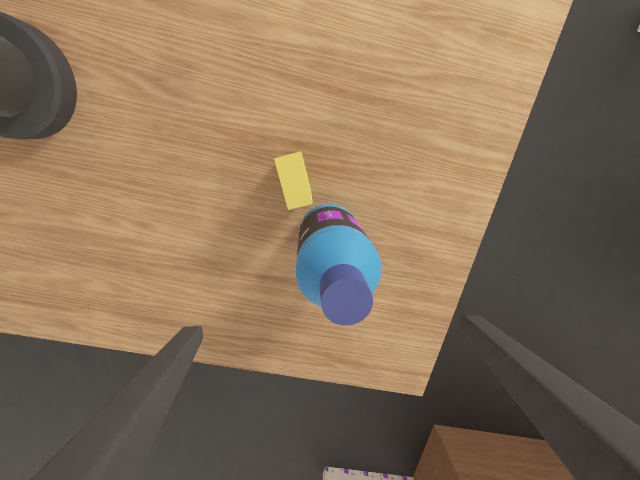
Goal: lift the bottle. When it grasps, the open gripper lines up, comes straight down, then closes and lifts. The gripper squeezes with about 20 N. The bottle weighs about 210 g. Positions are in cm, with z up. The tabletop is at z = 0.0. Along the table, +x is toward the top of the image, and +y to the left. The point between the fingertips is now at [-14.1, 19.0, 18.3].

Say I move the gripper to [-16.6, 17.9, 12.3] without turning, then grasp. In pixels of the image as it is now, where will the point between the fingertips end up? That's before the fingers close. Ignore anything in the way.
[342, 308]

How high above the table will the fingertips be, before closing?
12.3 cm

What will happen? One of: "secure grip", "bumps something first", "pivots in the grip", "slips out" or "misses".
slips out

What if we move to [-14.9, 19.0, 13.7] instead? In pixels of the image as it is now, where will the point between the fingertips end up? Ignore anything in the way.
[326, 291]

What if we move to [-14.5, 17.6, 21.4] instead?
[388, 394]
